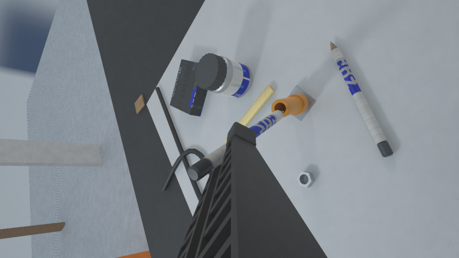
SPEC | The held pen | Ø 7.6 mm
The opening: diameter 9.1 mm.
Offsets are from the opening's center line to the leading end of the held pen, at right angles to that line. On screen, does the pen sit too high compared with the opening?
No
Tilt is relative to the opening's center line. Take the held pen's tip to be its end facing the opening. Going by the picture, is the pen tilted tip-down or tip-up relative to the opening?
tip-up
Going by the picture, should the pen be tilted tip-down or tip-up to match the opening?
tip-down
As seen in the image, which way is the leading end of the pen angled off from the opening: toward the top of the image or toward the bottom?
top
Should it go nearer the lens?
No
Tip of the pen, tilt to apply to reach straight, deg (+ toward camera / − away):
-8°
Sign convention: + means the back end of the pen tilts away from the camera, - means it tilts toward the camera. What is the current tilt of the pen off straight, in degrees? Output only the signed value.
+8
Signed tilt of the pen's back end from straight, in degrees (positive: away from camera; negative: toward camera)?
+8°
